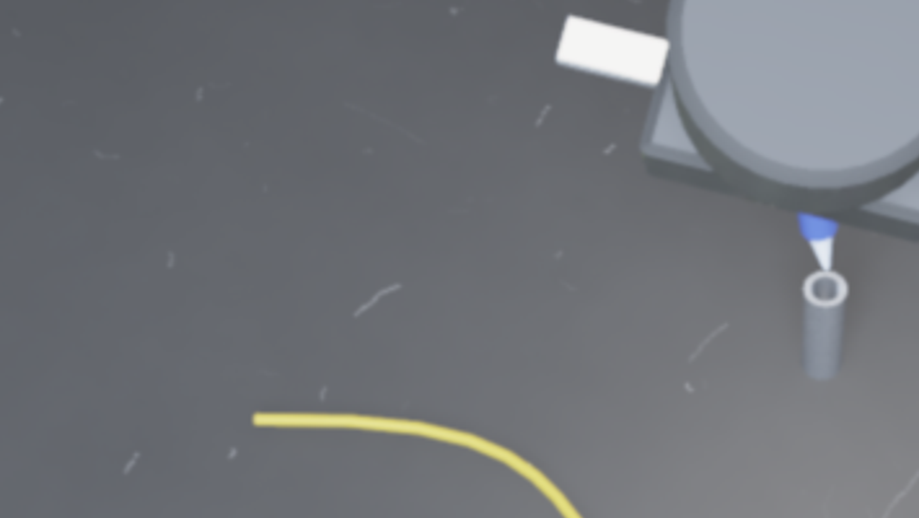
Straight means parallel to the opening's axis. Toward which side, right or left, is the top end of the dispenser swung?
left
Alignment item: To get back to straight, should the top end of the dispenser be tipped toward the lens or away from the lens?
The top end should be tipped 7° away from the lens.
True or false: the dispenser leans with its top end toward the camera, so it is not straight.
True
